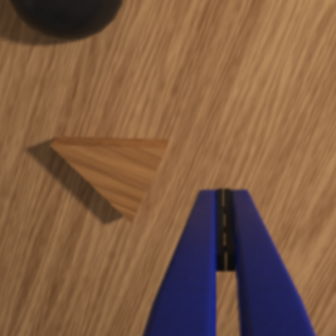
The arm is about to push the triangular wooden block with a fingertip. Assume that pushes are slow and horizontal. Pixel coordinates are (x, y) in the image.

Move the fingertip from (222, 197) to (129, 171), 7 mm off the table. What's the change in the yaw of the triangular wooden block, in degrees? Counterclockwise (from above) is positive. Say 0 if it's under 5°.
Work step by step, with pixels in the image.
In the image, it goes mostly left.
The center of mass is at (118, 168).
The push's line passes through the center of mass.
Pushing left, through the center of mass, slides it with almost no turn.
Answer: 0
